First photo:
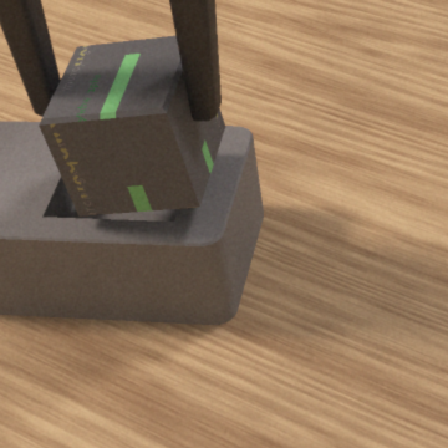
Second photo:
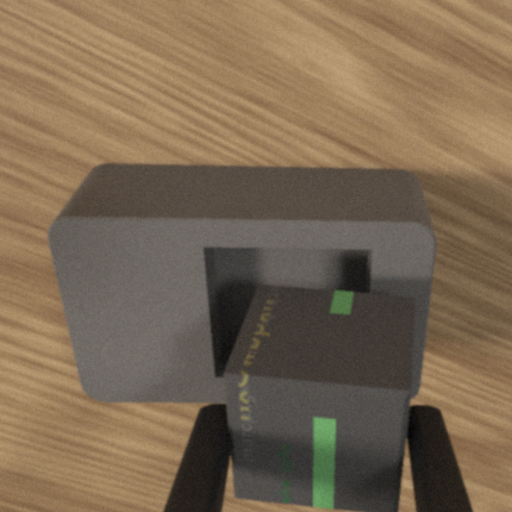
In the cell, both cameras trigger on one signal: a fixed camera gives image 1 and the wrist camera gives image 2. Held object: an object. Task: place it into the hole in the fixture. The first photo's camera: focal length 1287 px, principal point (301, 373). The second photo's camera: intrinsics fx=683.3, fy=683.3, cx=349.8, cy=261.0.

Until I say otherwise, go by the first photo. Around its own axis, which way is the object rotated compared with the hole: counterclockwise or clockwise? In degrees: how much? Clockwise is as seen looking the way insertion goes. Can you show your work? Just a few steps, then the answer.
Across its leading end, its midline runs from (100, 177) to (210, 168)
Matched to the hole, that would run from (100, 177) to (210, 168)
So it's rolled about 0°
Answer: 0°
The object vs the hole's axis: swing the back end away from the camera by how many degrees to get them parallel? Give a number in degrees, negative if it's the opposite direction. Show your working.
Leading end at (154, 173)
20 mm back along its center line: (125, 95)
If it were straight, that would be at (137, 94)
The difference has a component of 2.0 px away from the camera
At about 2.75 px/mm, that's 2.0 / 2.75 = 0.7 mm
Its back end leans asin(0.7 / 20) = 2° that way, so its leading end points toward the camera
Answer: -2
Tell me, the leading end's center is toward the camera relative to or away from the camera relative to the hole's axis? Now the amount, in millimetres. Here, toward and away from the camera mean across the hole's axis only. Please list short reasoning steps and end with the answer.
The first photo: leading end at (154, 173), hole at (125, 176)
The second photo: leading end at (335, 348), hole at (289, 316)
Let g be the gap along the axis, d the offset away from the first photo's camera, and s the offset to the right in the first photo
s ≈ 6.4 mm
In the first photo it looks -0.7 mm out along the axis: 0.81 g + 0.59 d - 0.01 s = -0.7
In the second photo it looks 5.1 mm out along the axis: 0.59 g - 0.72 d - 0.36 s = 5.1
Solving: g = 4.2 mm, d = -6.8 mm
Answer: Toward, 6.8 mm
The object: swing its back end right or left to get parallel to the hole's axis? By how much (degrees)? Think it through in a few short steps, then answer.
Leading end at (154, 173)
20 mm back along its center line: (125, 95)
If it were straight, that would be at (137, 94)
The difference has a component of 12.6 px left
At about 4.97 px/mm, that's 12.6 / 4.97 = 2.5 mm
Its back end leans asin(2.5 / 20) = 7° that way, so its leading end points right
Answer: Right, 7°
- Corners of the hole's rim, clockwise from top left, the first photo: (79, 135), (203, 138), (174, 221), (42, 216)
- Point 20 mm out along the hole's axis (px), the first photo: (106, 99)
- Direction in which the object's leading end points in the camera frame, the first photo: [0.22, 0.68, 0.70]
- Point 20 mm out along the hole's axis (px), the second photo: (283, 391)
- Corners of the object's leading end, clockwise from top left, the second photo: (264, 285), (410, 298), (399, 406), (269, 393)
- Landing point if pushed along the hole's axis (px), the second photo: (335, 334)
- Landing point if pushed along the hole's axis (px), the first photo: (158, 189)
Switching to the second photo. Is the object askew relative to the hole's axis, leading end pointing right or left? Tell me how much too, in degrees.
Right, 7°
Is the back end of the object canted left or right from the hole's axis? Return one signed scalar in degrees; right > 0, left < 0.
-7
